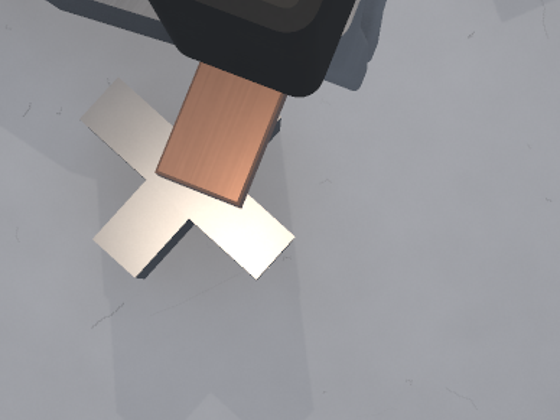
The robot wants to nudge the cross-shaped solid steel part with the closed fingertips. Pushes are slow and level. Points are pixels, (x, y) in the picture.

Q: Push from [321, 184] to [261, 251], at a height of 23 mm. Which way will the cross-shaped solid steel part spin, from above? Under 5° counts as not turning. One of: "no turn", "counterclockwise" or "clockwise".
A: clockwise
